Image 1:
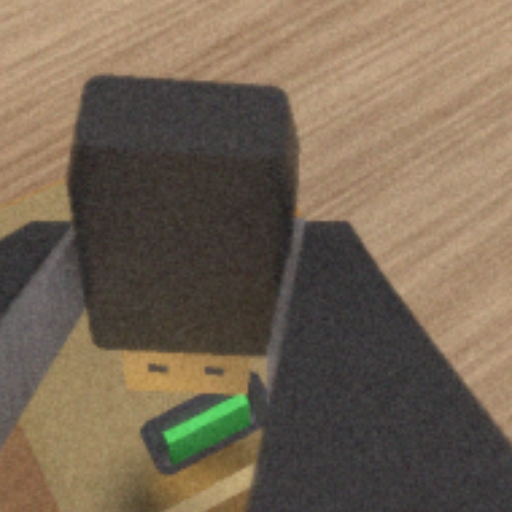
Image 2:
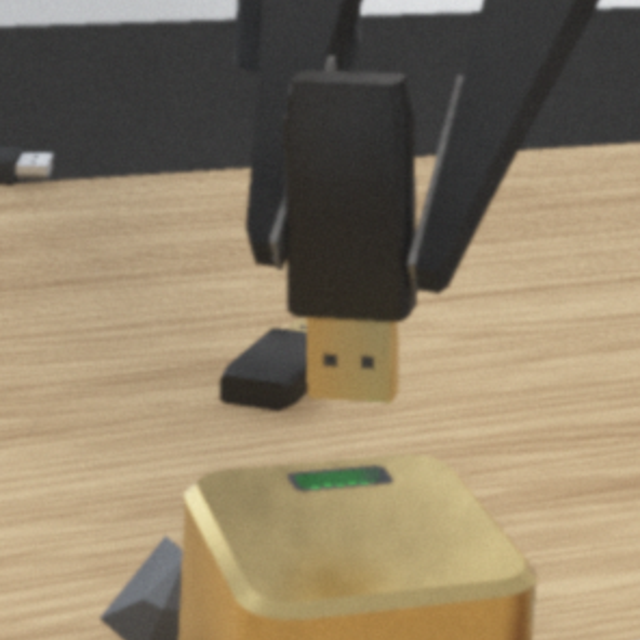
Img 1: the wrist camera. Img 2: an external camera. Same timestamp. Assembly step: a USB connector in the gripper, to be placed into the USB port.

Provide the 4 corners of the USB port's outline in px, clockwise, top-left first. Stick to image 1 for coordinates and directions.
(147, 429), (250, 377), (270, 414), (167, 468)
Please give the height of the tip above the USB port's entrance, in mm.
12.4
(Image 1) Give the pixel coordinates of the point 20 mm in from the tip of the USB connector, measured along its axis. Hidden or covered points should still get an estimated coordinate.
(187, 278)
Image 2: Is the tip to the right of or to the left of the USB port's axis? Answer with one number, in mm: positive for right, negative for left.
1.2
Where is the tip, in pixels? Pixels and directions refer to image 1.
(188, 372)
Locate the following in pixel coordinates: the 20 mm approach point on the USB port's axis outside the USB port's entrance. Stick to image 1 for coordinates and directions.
(197, 346)
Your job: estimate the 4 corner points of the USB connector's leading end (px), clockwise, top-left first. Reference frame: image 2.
(315, 387), (399, 391), (392, 403), (307, 398)
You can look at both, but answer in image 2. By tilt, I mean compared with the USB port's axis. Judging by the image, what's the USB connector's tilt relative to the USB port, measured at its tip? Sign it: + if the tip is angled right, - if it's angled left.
3.7°
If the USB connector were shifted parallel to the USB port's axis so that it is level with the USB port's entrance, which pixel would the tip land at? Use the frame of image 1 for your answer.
(196, 416)
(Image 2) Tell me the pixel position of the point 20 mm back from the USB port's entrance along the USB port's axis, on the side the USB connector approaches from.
(347, 339)
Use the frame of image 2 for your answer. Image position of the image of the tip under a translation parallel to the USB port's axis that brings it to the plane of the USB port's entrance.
(349, 481)
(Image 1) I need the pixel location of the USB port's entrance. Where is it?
(209, 422)
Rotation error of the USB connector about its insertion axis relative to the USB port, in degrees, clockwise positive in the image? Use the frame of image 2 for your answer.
+30.3
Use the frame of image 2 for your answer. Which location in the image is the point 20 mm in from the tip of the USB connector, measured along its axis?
(351, 255)
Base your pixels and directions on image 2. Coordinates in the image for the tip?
(353, 395)
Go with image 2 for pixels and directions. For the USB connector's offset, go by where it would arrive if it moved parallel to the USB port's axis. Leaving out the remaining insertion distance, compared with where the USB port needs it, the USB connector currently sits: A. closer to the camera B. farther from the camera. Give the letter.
A
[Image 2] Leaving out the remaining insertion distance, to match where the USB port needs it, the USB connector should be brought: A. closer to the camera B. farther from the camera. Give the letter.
B
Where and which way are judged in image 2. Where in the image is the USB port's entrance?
(340, 478)
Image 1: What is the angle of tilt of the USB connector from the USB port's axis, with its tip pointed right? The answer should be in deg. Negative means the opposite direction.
-3.7
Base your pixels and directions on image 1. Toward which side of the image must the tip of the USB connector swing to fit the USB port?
Right
